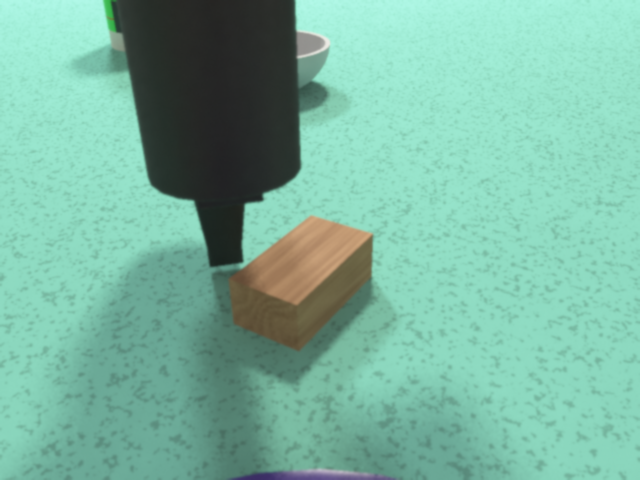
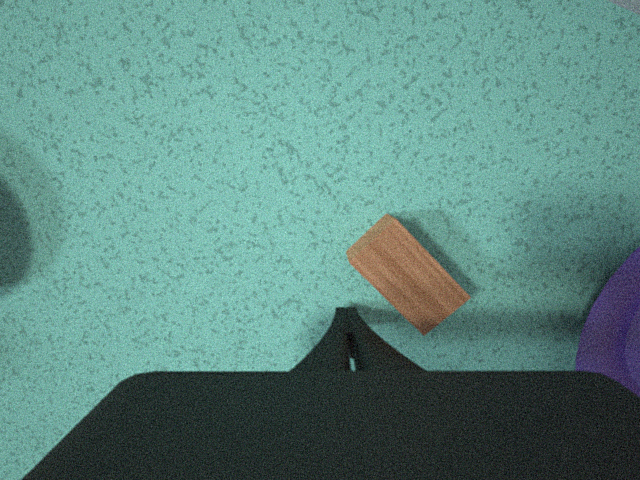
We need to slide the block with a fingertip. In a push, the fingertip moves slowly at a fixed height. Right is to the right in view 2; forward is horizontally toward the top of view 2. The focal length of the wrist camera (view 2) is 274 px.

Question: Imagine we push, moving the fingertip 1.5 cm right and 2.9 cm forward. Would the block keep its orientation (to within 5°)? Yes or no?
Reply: No
